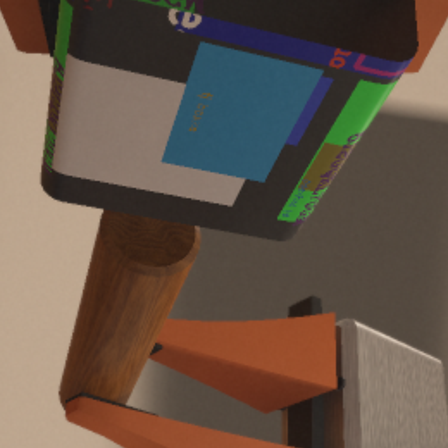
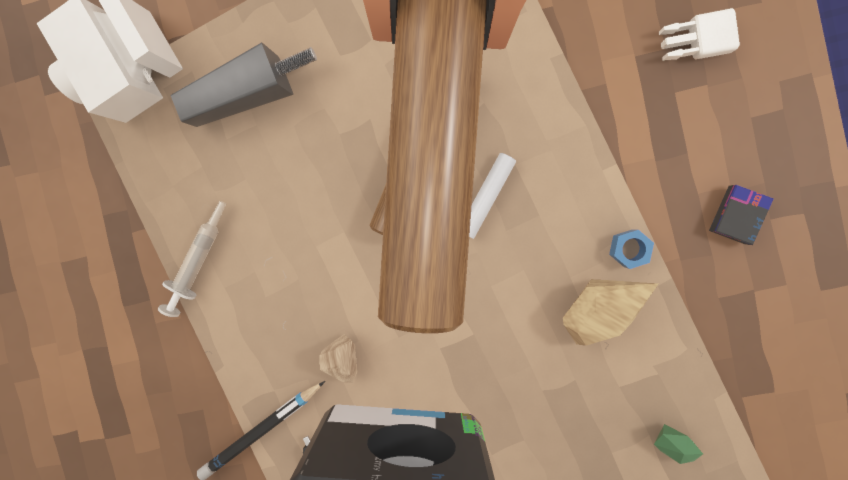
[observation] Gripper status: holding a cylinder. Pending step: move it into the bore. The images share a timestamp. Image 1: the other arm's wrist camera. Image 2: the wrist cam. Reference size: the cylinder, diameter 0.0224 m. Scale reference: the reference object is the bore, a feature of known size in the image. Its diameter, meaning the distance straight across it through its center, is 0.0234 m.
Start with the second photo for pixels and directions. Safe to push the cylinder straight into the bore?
Yes. It's lined up and straight, so guide it straight in.
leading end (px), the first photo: [152, 227]
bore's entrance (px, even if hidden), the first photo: [185, 133]
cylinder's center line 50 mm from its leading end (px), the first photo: [117, 325]
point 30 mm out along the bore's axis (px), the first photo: [154, 222]
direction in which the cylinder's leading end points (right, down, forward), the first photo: [0.26, -0.38, -0.89]
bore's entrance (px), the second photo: [411, 443]
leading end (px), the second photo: [420, 324]
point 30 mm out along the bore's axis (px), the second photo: [419, 331]
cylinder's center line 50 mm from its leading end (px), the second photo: [433, 131]
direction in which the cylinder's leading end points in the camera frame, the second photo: [-0.07, 1.00, 0.05]
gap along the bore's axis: 32.0 mm
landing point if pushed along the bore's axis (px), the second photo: [411, 443]
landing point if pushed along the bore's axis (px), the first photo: [185, 133]
